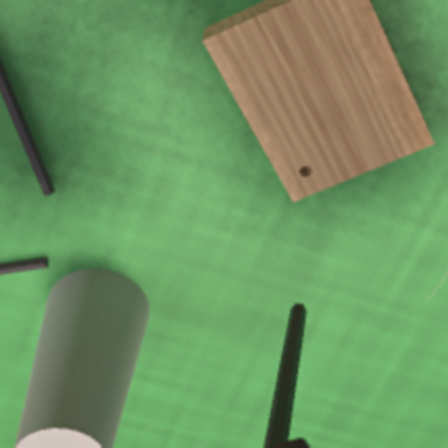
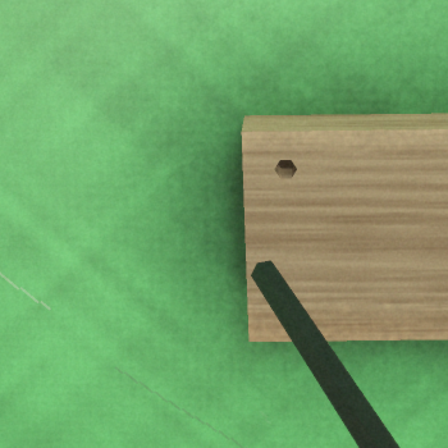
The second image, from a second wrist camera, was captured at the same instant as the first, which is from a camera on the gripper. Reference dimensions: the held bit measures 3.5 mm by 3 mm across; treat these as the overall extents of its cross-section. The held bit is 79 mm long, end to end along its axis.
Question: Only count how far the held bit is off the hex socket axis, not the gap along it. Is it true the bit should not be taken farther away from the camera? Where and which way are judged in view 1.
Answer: Yes

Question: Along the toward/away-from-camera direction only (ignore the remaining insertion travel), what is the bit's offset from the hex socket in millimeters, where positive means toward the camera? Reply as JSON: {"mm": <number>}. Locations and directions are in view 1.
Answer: {"mm": -3.1}

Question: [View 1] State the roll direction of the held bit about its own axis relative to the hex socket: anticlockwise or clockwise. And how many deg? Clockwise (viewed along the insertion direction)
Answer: 0 degrees

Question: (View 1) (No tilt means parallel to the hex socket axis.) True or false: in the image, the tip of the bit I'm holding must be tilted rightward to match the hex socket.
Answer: False

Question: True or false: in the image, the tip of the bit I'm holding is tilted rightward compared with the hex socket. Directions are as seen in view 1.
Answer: True

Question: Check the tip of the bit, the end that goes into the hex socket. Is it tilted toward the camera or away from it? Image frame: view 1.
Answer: Away from it

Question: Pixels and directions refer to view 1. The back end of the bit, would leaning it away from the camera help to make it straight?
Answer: Yes

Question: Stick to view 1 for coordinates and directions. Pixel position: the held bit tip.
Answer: (298, 309)

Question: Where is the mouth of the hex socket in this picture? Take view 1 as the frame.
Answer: (305, 171)

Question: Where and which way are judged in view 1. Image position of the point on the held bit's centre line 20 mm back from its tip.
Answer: (290, 358)

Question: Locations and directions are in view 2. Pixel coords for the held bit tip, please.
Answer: (263, 271)

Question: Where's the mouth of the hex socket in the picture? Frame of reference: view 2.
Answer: (285, 169)

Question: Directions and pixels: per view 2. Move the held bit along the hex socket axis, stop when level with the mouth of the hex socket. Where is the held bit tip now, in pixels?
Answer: (277, 137)

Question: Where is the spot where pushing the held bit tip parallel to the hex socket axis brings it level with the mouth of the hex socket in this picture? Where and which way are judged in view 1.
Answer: (287, 183)

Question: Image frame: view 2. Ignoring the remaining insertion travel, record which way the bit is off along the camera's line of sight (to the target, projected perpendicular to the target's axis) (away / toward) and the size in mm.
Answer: Toward, 5.6 mm
